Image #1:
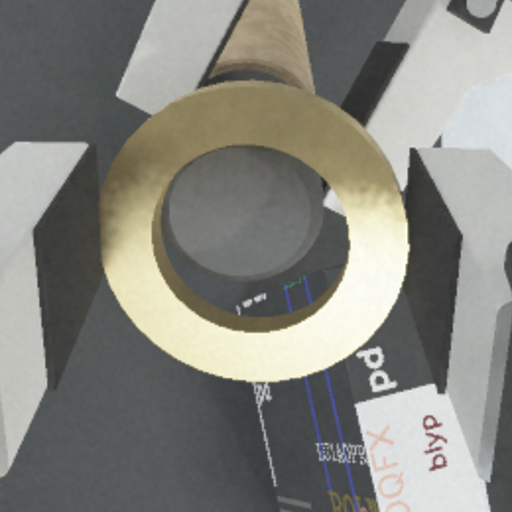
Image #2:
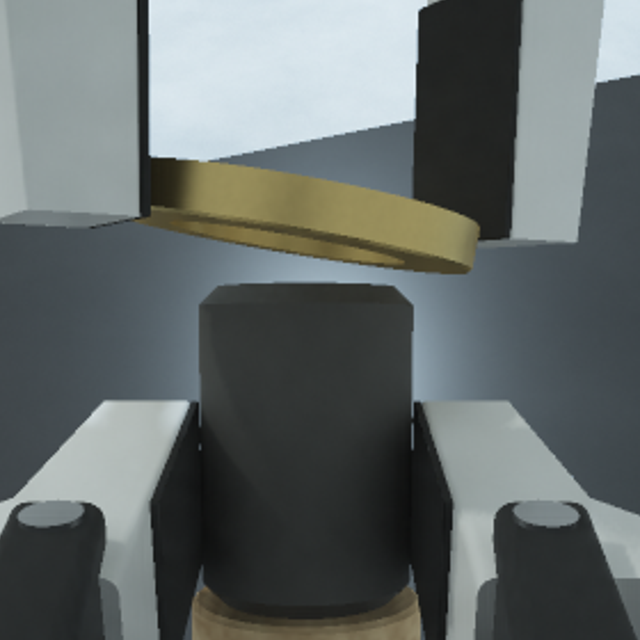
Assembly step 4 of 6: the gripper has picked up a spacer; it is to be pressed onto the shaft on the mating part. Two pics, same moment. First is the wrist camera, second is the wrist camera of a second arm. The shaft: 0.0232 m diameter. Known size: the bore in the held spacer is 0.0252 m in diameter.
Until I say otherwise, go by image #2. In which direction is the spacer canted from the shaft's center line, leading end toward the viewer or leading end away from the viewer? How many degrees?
away, 1°
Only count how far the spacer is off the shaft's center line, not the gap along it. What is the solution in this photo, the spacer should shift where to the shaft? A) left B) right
B
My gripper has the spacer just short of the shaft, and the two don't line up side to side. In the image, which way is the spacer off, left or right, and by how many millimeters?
Left, 1.9 mm
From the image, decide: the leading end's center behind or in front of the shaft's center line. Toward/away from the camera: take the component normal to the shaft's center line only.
in front
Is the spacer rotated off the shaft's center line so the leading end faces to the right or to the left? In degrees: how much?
left, 9°
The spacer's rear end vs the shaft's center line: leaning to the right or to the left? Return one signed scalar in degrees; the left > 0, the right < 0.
-9
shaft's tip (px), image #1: (239, 213)
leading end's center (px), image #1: (254, 229)
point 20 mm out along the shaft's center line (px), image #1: (234, 287)
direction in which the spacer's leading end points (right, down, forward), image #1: [0.12, -0.30, 0.94]
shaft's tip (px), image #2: (306, 287)
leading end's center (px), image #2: (287, 243)
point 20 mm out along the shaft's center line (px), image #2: (305, 94)
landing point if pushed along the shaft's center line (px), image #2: (288, 286)
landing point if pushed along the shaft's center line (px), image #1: (255, 215)
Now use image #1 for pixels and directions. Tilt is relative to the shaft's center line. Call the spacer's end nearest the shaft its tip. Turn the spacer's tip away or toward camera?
toward
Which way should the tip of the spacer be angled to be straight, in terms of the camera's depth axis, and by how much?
Toward the camera, 5°
